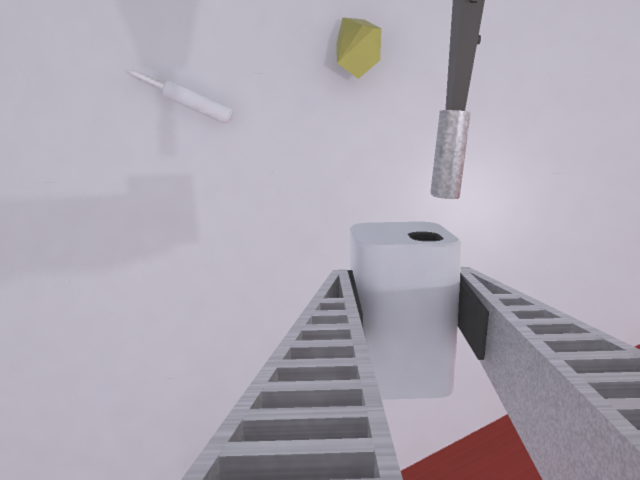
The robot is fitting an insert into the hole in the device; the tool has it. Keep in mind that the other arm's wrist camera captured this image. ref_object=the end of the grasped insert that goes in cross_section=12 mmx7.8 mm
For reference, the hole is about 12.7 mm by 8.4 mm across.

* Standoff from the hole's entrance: 12.2 mm
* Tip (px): [444, 196]
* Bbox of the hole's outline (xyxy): [409, 231, 441, 241]
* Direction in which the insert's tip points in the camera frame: [-0.06, 0.97, 0.23]
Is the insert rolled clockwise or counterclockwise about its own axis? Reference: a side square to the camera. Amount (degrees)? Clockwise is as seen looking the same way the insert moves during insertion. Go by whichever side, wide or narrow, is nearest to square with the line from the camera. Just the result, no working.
Counterclockwise, 12 degrees
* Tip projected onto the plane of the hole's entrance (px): [442, 236]
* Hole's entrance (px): [425, 236]
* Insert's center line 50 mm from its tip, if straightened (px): [451, 16]
